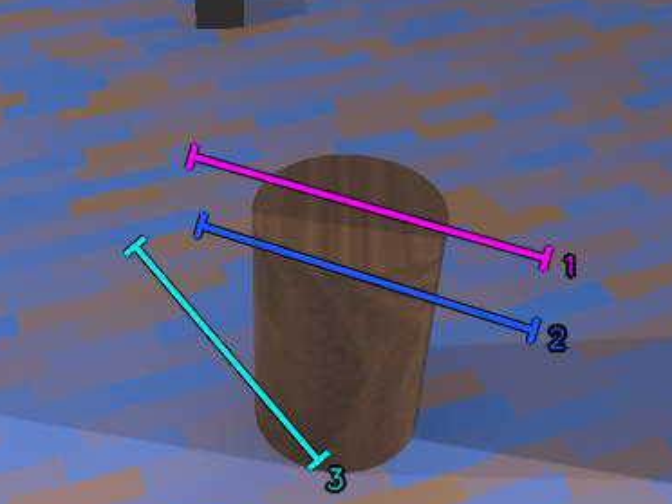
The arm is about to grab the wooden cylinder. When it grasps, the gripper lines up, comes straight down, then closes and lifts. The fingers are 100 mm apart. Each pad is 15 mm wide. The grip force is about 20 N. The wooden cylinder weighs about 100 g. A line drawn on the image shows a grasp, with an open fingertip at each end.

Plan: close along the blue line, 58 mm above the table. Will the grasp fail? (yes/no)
no
